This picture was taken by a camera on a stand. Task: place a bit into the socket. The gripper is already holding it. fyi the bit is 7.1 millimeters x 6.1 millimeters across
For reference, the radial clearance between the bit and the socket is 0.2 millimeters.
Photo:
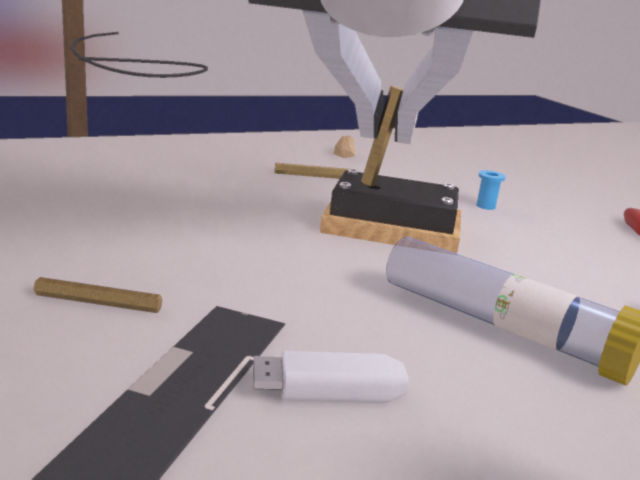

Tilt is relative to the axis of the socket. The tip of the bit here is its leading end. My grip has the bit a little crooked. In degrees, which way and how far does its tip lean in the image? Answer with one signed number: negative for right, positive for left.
10°
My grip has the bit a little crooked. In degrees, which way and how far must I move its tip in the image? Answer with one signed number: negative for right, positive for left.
-10°
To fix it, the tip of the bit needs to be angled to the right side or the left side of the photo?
It needs to be angled to the right side.
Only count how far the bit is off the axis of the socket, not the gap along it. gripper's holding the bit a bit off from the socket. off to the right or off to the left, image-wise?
to the left
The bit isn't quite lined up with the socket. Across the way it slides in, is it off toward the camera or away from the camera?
toward
